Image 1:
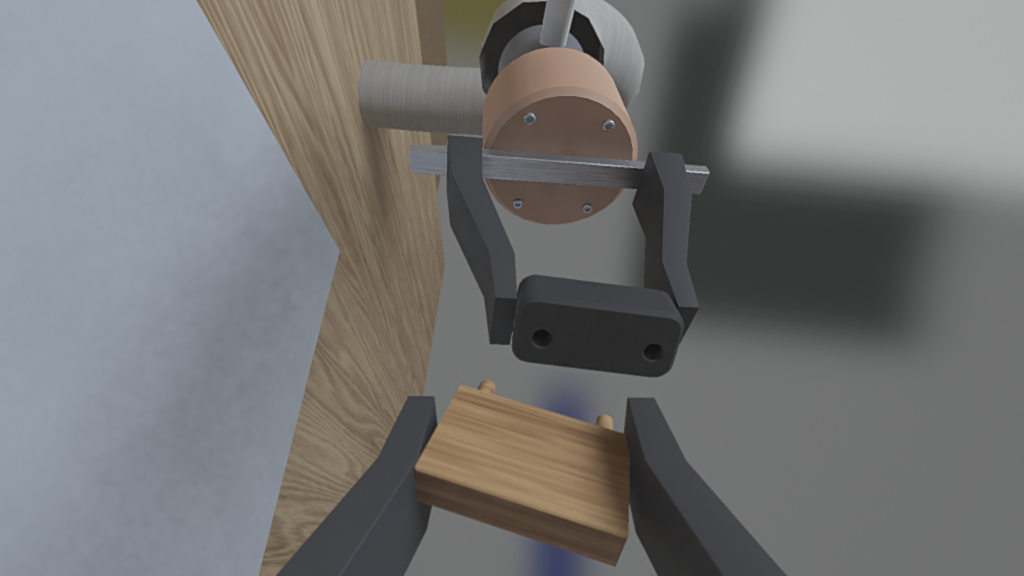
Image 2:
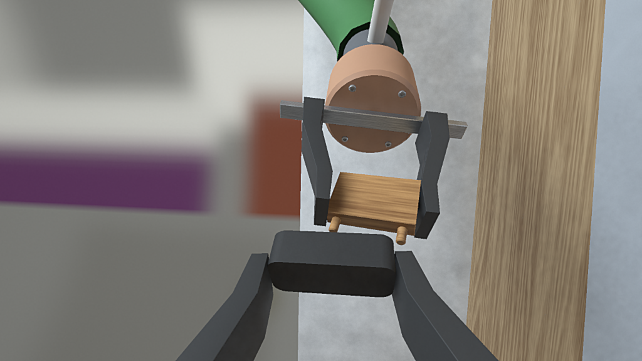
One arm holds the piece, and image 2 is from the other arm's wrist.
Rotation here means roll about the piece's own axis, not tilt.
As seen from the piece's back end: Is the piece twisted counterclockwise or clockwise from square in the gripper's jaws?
clockwise
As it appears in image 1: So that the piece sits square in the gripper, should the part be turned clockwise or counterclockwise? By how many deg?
12° counterclockwise
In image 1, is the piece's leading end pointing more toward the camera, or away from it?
away
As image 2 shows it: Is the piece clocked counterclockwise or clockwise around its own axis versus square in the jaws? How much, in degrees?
12° counterclockwise
